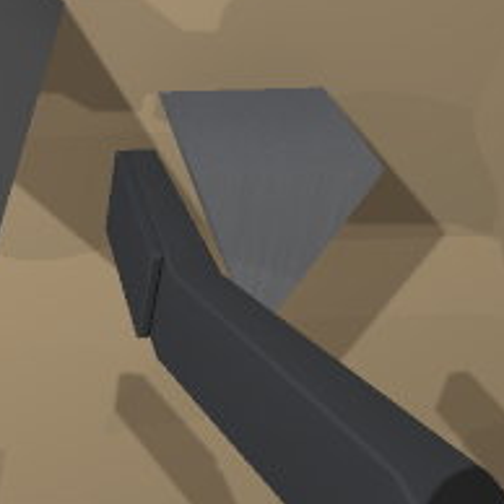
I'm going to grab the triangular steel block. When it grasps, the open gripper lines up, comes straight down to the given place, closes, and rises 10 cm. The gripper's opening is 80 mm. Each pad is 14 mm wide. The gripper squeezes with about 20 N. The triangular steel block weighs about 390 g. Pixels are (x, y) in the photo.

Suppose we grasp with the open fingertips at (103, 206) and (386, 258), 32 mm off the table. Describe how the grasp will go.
It's held firmly, and lifts cleanly.
